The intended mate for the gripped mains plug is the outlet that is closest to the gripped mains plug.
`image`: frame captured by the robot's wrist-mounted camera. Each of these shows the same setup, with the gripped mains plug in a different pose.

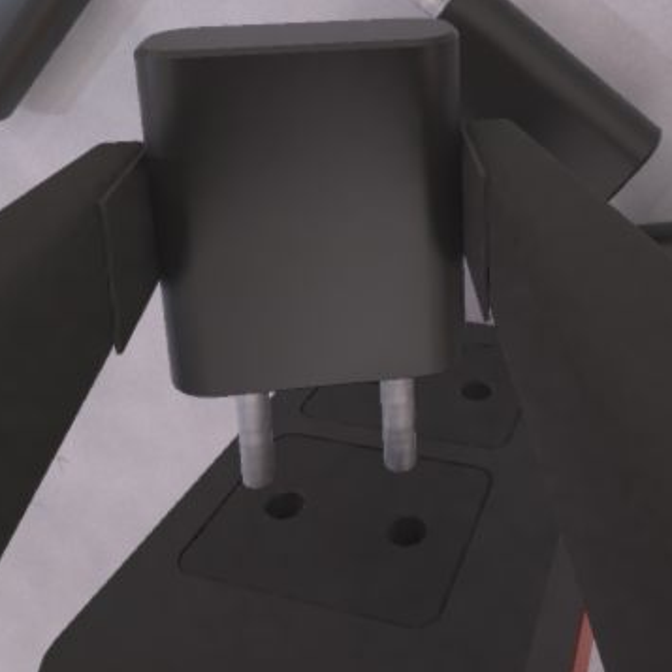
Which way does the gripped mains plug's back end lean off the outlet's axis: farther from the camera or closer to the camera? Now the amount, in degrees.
1.9° closer
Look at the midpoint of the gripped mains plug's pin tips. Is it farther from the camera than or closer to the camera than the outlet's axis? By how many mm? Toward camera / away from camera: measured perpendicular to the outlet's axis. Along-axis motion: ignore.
3.0 mm closer
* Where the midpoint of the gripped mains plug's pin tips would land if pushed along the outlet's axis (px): (335, 533)

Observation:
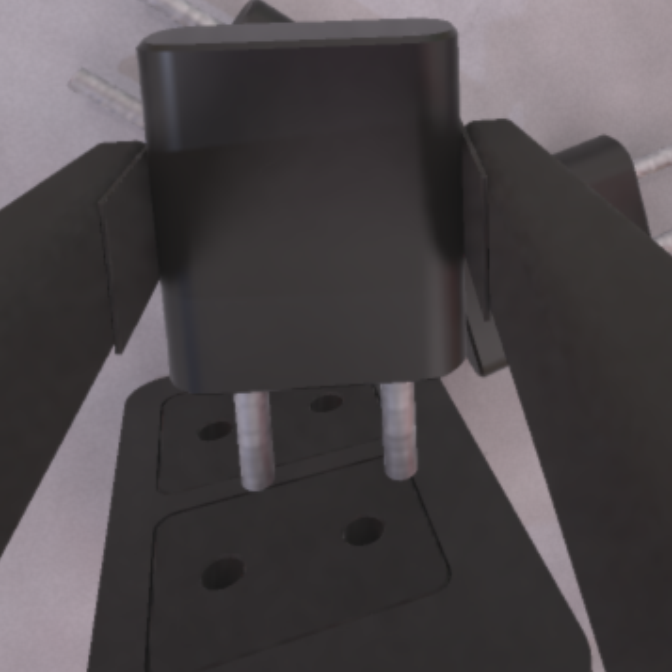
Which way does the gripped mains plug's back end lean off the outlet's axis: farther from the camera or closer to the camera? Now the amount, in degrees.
2.6° closer
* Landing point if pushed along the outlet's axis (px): (338, 542)

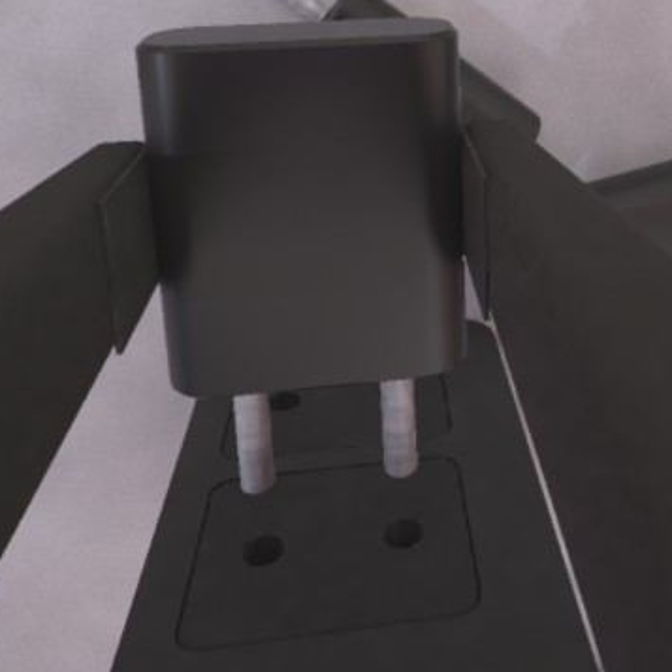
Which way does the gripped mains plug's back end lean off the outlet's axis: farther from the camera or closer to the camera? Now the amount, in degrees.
0.0°
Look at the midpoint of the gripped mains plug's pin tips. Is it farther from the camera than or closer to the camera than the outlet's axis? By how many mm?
0.0 mm
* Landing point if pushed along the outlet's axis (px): (334, 539)

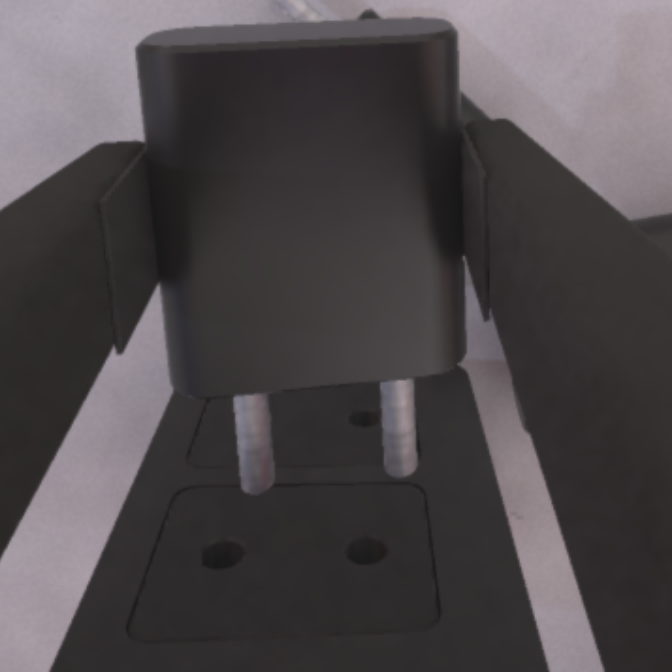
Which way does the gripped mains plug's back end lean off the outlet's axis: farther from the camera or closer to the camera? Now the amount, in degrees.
5.2° closer
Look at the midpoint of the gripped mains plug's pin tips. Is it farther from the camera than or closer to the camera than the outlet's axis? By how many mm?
0.2 mm farther
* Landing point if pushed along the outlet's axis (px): (326, 548)
